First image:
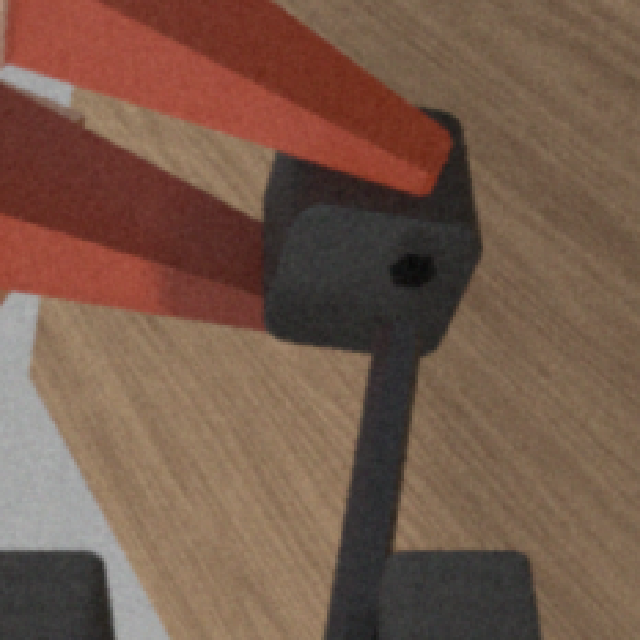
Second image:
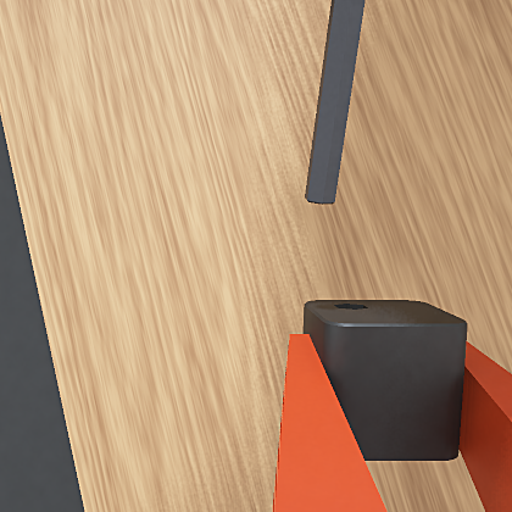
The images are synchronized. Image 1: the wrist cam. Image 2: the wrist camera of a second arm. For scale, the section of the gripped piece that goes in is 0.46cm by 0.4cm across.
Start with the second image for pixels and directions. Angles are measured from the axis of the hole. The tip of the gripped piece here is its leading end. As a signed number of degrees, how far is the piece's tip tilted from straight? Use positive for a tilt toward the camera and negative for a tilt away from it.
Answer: -8.5°
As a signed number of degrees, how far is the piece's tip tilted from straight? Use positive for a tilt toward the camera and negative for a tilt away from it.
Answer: -8.5°
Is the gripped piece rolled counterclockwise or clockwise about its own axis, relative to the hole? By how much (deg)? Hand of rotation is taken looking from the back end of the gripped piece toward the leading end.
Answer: 1.4 deg clockwise
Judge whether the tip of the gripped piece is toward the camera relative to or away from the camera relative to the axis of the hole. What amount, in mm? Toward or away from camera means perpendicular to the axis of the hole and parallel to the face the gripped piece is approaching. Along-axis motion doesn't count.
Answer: 6.1 mm toward
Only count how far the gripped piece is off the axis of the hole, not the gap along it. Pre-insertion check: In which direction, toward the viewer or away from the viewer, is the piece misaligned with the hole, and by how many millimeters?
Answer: Toward the viewer, 6.1 mm
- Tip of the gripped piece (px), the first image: (399,333)
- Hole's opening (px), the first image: (412,271)
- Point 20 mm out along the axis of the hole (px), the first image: (428,413)
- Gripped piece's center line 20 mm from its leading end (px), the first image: (373,503)
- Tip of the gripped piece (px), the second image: (319,201)
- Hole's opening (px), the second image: (350,306)
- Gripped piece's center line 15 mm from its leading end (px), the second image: (334,96)
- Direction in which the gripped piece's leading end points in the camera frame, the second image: [-0.07, 0.94, 0.32]
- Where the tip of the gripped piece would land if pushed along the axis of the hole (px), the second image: (315,311)
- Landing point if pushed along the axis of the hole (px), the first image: (387,217)
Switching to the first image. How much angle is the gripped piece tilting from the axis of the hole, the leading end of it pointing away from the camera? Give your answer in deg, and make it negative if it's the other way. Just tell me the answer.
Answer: -0.2
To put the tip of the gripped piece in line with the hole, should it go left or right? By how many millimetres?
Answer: 2.0 mm right
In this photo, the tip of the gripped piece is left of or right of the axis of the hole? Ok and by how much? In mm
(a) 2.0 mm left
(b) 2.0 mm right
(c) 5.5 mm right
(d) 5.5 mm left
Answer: a
